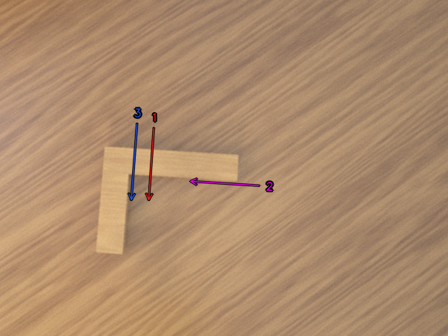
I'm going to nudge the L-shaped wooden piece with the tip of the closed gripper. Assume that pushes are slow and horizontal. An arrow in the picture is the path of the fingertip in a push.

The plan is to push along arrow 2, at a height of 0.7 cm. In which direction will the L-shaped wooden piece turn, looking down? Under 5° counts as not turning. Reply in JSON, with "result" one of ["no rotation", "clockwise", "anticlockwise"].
{"result": "no rotation"}
